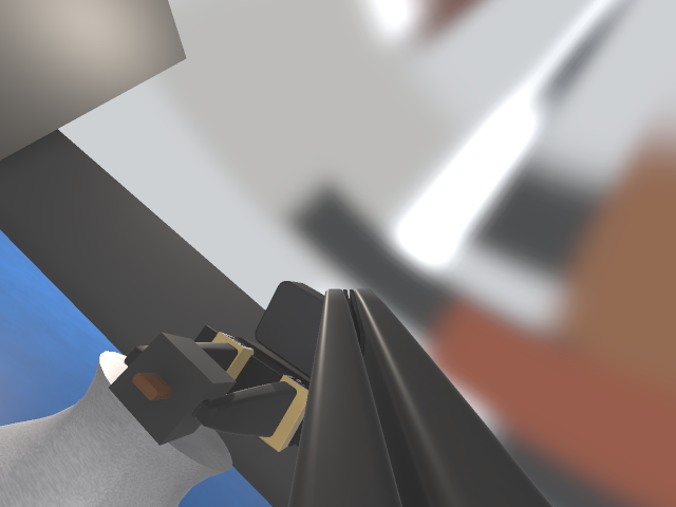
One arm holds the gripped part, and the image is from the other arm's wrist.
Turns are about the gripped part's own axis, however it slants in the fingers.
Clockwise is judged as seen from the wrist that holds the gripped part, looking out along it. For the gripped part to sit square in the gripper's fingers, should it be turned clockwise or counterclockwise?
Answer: Clockwise
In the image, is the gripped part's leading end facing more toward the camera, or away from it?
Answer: Toward
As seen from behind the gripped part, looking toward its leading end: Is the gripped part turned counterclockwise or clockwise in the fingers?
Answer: Counterclockwise
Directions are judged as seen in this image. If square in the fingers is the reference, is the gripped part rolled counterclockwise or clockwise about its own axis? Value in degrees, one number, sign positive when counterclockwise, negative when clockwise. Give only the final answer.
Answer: -8.2
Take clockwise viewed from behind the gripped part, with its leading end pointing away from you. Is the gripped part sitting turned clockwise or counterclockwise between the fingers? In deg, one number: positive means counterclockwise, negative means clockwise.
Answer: 8.2
